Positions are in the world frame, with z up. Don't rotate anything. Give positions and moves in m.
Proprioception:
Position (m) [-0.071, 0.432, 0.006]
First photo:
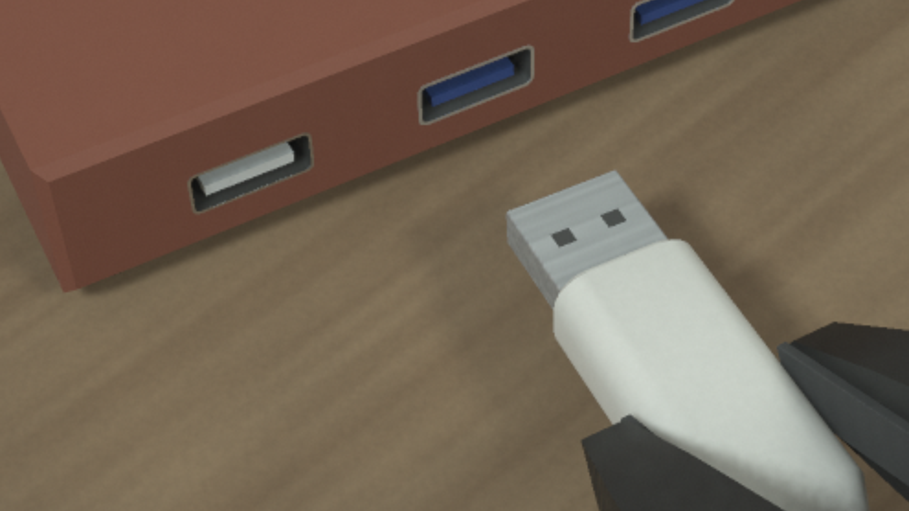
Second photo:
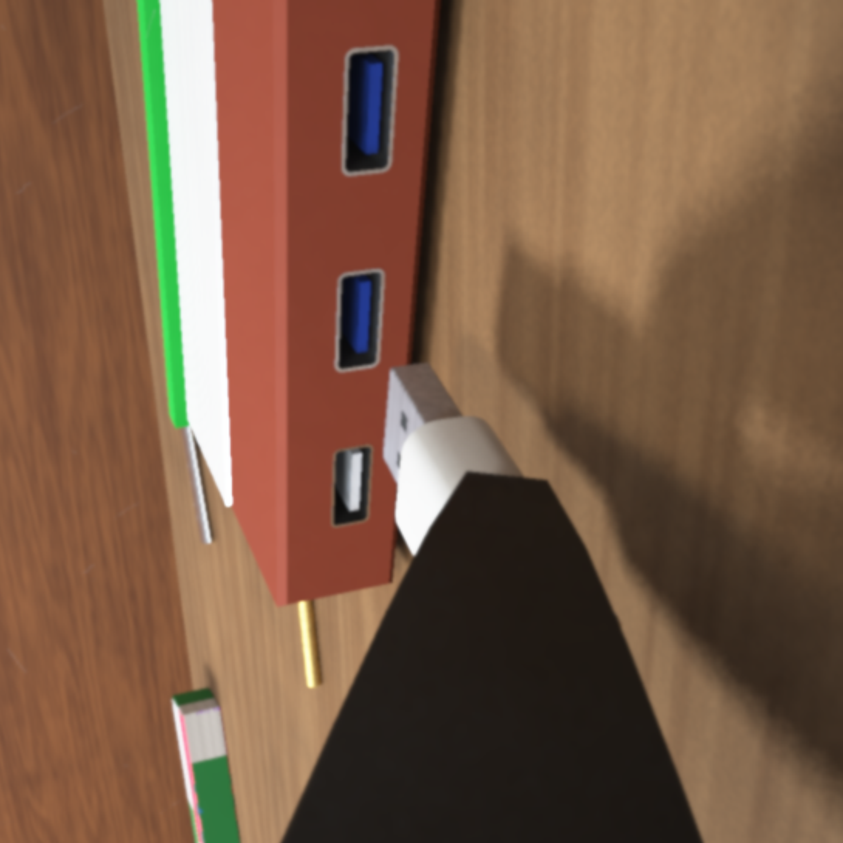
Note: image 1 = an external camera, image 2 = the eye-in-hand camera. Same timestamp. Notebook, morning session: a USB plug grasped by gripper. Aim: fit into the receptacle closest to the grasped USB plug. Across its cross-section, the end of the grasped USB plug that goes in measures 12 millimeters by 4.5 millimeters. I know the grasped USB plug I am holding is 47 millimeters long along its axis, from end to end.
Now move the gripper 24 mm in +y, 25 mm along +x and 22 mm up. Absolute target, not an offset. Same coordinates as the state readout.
[-0.046, 0.456, 0.028]
